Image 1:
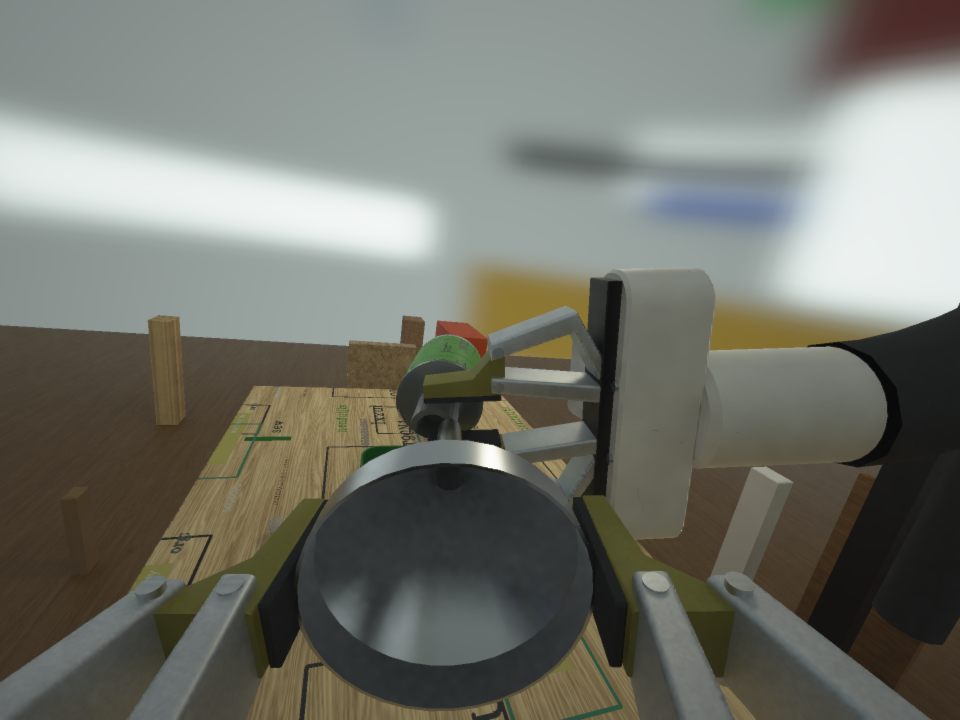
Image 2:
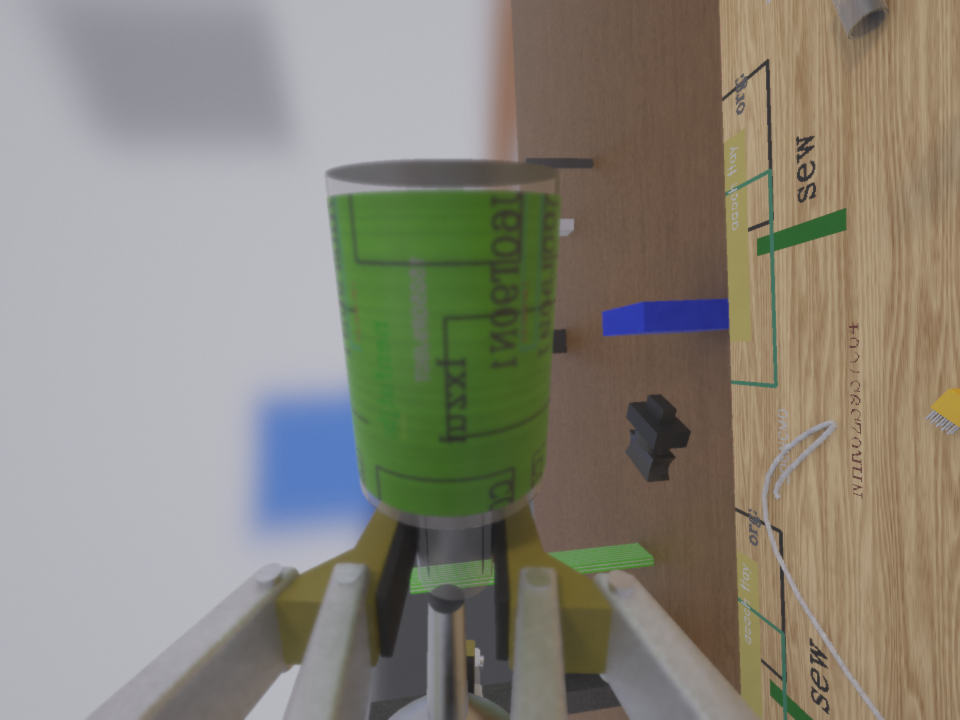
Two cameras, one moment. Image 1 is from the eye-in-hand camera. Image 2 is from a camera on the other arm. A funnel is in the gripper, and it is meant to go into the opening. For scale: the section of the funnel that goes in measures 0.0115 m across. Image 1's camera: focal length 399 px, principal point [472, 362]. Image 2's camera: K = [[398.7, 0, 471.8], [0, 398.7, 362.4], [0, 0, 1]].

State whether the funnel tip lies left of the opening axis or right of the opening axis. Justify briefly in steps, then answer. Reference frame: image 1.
Tip at [449, 429], opening at [432, 430]
Gap along the axis ≈ 2.4 mm
Pushed straight in, it lands at [450, 426]
Its miss has a component of 16.3 px right
Scale that way ≈ 2.36 px/mm
Offset = 16.3 / 2.36 = 6.9 mm
Final answer: right

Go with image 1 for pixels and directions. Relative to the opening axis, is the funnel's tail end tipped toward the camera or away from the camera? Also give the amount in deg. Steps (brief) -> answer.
Tip at [449, 429]
50 mm back along its center line: [449, 499]
If it were straight, that would be at [438, 501]
The difference has a component of 4.3 px toward the camera
At about 2.93 px/mm, that's 4.3 / 2.93 = 1.5 mm
Its tail end leans asin(1.5 / 50) = 2° that way, so its tip points away from the camera
Final answer: 2 deg toward

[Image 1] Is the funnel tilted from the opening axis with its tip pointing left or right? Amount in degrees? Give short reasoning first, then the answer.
Tip at [449, 429]
50 mm back along its center line: [449, 499]
If it were straight, that would be at [438, 501]
The difference has a component of 10.1 px right
At about 3.37 px/mm, that's 10.1 / 3.37 = 3.0 mm
Its tail end leans asin(3.0 / 50) = 3° that way, so its tip points left
Final answer: 3 deg left

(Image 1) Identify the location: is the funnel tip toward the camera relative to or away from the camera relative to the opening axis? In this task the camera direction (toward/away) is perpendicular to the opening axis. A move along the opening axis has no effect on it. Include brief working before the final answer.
Image 1: tip at [449, 429], opening at [432, 430]
Image 2: tip at [446, 598], opening at [455, 567]
Let g be the gap along the axis, d the offset away from image 1's camera, and s the offset to the right in image 1
s ≈ 6.9 mm
In image 1 it looks -2.4 mm out along the axis: 0.44 g + 0.9 d - 0.04 s = -2.4
In image 2 it looks 6.9 mm out along the axis: 0.7 g - 0.1 d + 0.71 s = 6.9
Solving: g = 2.4 mm, d = -3.5 mm
Final answer: toward
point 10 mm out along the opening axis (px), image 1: [429, 441]
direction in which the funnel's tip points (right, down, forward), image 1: [-0.05, -0.25, 0.97]
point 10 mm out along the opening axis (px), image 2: [456, 595]
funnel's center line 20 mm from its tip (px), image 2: [447, 659]
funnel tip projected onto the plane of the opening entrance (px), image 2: [446, 591]
